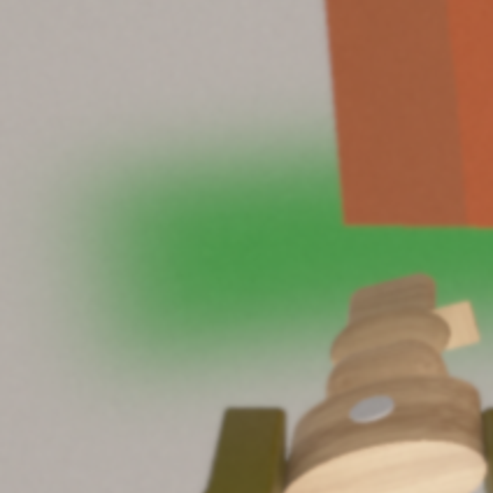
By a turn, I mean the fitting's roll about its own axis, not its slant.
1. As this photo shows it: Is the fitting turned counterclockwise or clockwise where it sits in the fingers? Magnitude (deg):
counterclockwise, 16°
